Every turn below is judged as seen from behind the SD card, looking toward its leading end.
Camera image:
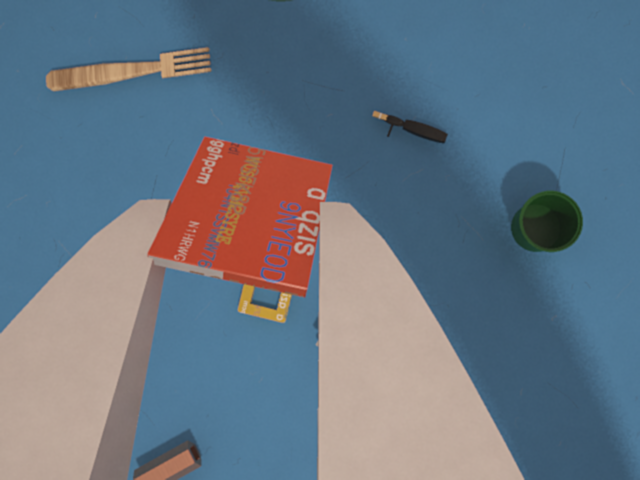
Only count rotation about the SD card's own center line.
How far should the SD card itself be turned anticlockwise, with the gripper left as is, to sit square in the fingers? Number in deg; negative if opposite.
9

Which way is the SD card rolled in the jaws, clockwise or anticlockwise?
clockwise
